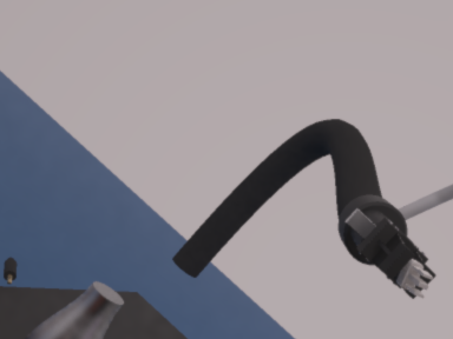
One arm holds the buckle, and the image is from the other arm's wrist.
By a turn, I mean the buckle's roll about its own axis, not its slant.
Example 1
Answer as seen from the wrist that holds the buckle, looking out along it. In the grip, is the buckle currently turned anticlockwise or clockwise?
Clockwise

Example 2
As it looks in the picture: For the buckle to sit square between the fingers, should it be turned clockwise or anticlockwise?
Clockwise

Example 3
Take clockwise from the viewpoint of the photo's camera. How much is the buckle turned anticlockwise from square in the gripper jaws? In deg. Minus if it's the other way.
19

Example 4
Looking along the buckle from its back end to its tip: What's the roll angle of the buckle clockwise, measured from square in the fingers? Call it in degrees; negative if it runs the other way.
19
